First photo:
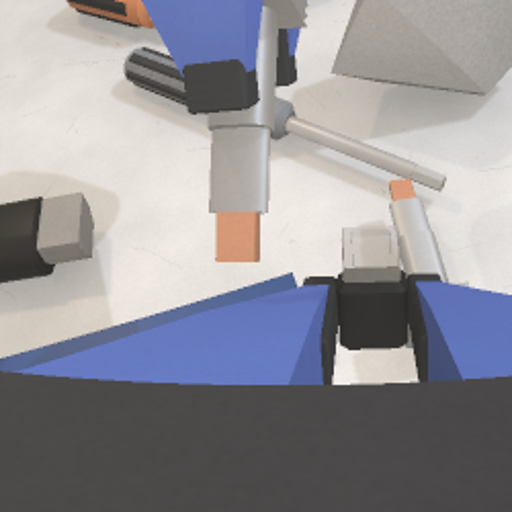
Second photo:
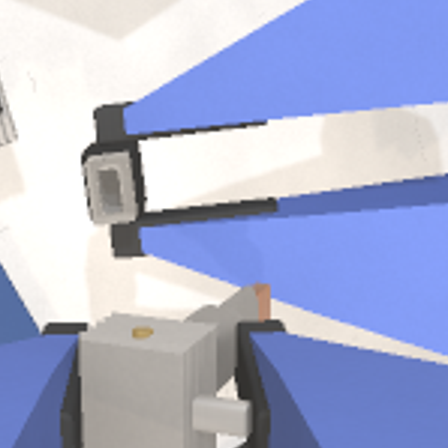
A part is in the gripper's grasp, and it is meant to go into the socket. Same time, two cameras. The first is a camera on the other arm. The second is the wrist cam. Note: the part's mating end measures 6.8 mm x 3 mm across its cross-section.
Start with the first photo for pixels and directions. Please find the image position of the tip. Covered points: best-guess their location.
(237, 262)
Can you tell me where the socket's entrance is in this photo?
(370, 232)
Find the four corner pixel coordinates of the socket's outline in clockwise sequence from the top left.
(351, 230), (389, 229), (389, 235), (351, 236)
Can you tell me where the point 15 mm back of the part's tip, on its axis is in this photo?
(239, 167)
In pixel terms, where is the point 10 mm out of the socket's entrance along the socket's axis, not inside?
(368, 182)
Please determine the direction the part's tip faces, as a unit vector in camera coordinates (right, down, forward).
[0.00, 0.99, -0.12]
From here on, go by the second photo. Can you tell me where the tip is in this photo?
(262, 302)
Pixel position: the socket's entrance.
(110, 191)
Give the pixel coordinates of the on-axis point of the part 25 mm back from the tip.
(208, 348)
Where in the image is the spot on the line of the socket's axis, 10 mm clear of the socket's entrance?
(106, 200)
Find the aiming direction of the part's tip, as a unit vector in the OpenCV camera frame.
[0.38, -0.14, 0.91]
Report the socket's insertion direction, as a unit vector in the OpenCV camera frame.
[-0.02, -0.13, 0.99]
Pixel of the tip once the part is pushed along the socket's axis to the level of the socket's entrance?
(259, 295)
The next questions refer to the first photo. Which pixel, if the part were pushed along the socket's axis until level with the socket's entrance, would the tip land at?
(240, 286)
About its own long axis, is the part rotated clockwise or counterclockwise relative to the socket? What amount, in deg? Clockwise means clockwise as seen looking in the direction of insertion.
7 deg clockwise
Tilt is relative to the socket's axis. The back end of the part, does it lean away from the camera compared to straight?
Yes
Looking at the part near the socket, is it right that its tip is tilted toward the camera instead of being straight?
Yes
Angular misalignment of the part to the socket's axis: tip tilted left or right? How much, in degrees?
4 deg left
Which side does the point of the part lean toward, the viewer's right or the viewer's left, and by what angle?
The viewer's left, 4°
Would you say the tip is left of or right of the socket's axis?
left
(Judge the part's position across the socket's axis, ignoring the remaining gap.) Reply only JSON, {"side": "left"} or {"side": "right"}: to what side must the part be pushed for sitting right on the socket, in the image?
{"side": "right"}
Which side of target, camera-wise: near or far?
Near.
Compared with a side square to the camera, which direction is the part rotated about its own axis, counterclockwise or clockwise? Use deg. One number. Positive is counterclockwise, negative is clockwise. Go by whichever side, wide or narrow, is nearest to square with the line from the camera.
-19
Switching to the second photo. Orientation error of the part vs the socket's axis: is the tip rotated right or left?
right
